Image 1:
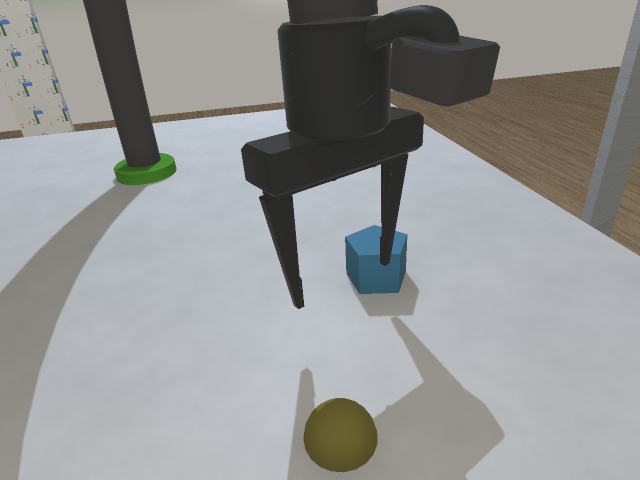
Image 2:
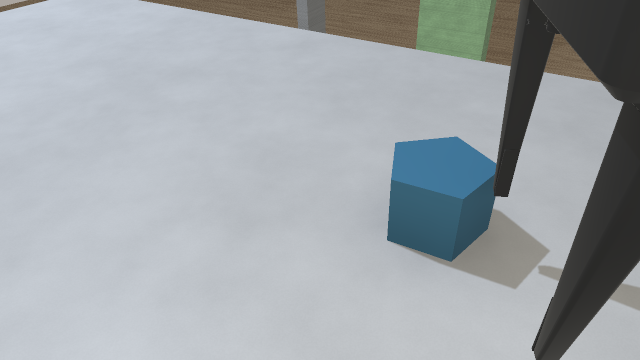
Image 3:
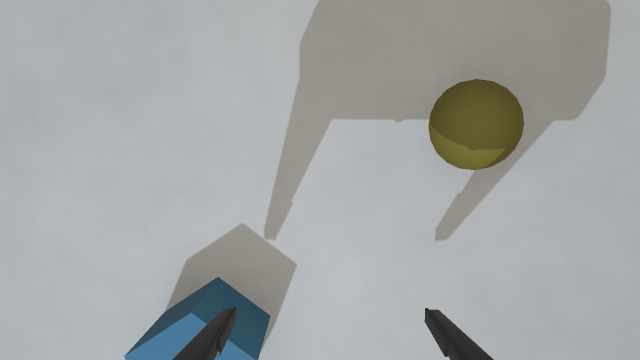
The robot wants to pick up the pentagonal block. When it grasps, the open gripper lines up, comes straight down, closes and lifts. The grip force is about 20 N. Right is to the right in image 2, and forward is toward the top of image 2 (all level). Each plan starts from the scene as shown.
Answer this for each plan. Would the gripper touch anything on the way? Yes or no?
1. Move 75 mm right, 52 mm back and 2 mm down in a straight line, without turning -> No
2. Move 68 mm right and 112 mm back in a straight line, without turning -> No
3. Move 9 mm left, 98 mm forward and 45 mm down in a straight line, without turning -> Yes
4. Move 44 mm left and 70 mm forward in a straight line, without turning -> Yes
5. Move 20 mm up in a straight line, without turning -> No
